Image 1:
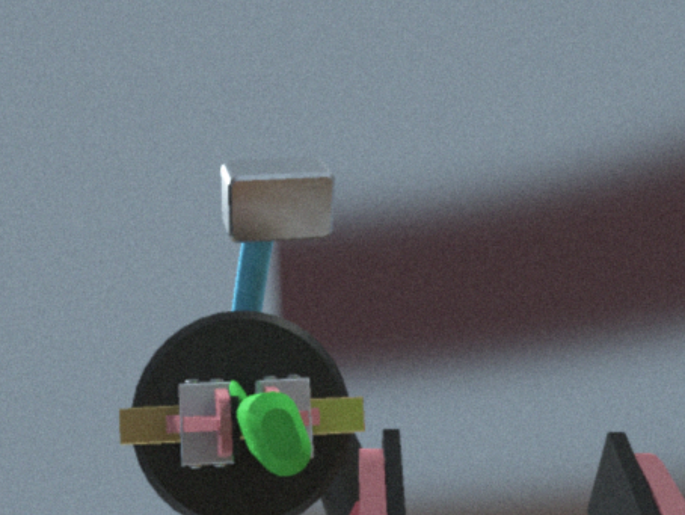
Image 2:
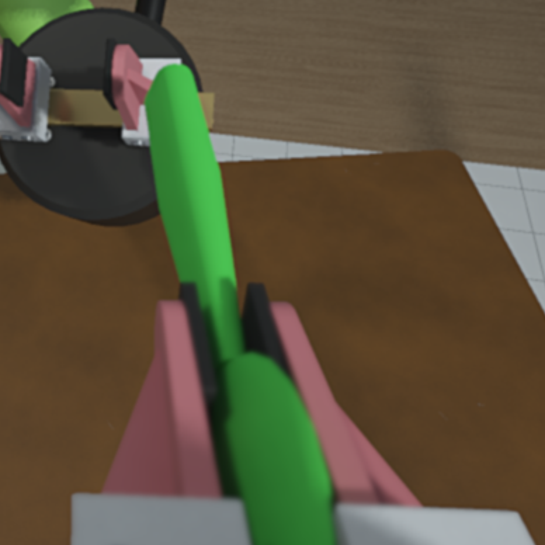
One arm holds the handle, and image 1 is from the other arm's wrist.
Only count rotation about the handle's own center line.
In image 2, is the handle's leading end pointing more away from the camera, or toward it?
away
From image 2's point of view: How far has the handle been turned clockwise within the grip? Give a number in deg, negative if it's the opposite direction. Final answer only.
+18.6
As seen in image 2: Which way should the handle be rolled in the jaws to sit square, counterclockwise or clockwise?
counterclockwise
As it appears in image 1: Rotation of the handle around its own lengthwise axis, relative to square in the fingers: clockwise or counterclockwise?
counterclockwise
